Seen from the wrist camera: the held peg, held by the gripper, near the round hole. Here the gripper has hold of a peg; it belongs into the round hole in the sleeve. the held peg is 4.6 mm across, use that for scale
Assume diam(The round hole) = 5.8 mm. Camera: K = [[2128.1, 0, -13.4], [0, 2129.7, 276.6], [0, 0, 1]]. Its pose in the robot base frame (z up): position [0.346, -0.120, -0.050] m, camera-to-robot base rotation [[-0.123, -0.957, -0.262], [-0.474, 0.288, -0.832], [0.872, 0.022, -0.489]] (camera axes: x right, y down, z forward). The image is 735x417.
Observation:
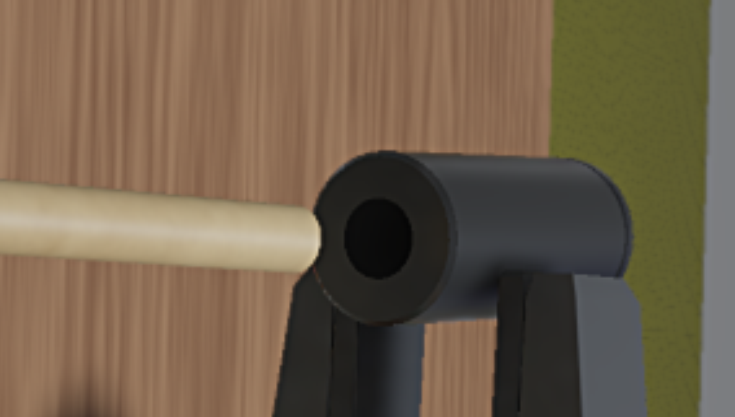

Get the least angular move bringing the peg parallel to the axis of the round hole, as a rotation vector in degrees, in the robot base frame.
[9, -1, 3]
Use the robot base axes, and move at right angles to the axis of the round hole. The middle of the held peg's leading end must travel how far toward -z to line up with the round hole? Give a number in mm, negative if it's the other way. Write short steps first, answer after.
Move toward the bottom of the picture ≈ 0.0 mm, along [-0.96, 0.27, 0.03]
Move away from the viewer ≈ 0.3 mm, along [-0.09, -0.24, -0.97]
z: 0.0 × 0.03 + 0.3 × -0.97 = -0.3 mm
=> 0.3
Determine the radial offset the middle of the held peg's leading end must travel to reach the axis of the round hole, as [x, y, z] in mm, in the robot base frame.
[0.0, -0.1, -0.2]
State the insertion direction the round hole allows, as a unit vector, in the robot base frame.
[-0.25, -0.93, 0.25]
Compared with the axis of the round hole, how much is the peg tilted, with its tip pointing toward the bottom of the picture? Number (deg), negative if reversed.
4
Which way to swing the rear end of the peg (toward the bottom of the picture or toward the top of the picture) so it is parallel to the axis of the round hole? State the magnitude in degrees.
Down, 4°
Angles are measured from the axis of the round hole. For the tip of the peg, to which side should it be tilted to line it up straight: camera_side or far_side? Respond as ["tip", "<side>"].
["tip", "far_side"]
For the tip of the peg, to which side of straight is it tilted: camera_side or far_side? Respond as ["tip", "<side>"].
["tip", "camera_side"]
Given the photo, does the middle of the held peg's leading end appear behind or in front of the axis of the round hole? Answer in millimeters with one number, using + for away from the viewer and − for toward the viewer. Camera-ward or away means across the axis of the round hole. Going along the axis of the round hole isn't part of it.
-0.3
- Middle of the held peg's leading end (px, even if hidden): (301, 239)
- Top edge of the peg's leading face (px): (302, 214)
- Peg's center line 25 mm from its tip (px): (8, 217)
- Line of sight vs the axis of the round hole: 34°
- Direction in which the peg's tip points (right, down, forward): [0.80, 0.04, 0.60]
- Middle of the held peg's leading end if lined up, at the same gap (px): (298, 239)
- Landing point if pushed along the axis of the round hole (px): (381, 238)
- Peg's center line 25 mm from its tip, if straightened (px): (51, 243)
